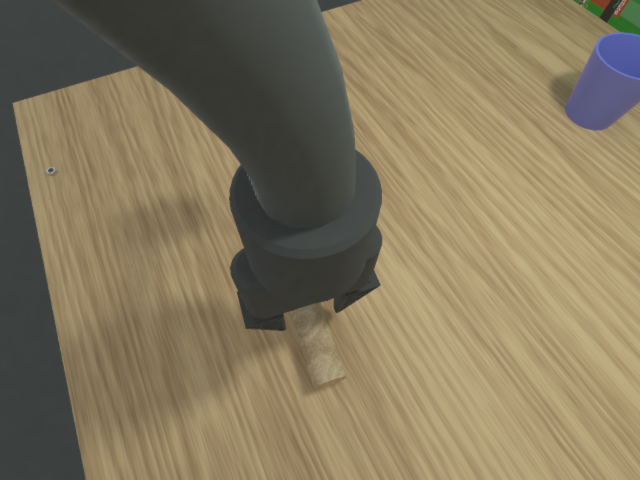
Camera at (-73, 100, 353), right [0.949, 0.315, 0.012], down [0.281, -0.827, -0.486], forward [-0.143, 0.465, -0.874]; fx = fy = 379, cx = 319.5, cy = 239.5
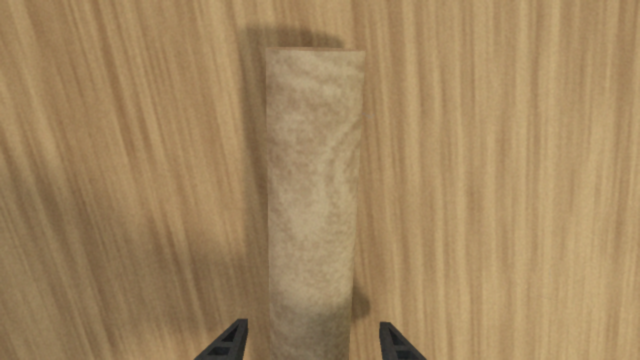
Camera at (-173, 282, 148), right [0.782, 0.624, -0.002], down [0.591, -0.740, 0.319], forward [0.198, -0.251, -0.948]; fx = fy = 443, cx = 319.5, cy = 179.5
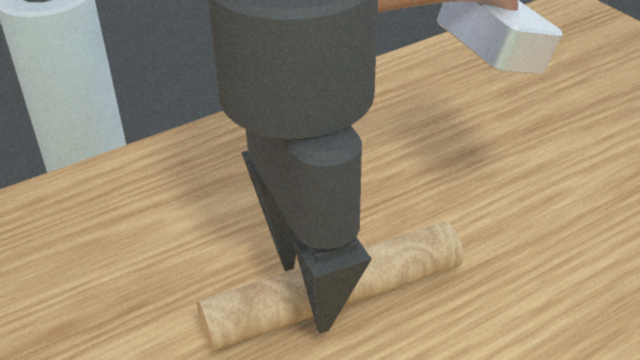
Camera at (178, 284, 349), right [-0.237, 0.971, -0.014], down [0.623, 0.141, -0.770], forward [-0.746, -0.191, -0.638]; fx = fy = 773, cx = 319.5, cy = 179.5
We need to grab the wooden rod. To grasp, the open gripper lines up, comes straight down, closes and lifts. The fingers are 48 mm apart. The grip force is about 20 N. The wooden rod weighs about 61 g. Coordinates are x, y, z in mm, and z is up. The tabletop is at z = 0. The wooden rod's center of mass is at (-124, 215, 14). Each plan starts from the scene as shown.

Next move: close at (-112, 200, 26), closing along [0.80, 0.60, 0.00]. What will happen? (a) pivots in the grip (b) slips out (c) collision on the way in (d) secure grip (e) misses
b

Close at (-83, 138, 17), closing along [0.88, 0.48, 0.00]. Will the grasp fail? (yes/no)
yes

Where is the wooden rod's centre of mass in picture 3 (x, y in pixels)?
(334, 282)

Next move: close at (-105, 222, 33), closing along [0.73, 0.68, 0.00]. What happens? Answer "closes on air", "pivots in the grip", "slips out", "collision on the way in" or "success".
closes on air

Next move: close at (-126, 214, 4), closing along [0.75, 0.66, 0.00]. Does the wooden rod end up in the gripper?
Yes.

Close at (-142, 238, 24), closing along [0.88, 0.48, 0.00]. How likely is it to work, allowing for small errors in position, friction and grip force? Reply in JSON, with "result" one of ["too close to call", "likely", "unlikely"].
{"result": "unlikely"}

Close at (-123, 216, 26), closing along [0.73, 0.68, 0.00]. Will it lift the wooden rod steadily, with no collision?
No.

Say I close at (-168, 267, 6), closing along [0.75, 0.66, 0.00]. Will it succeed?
Yes.

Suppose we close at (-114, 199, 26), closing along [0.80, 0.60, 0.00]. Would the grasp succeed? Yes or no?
No

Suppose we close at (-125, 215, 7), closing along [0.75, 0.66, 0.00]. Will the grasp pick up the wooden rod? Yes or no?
Yes

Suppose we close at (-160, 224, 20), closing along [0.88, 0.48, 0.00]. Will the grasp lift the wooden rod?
No.

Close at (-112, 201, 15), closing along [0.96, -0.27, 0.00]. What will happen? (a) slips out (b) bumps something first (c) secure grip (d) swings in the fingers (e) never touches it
b
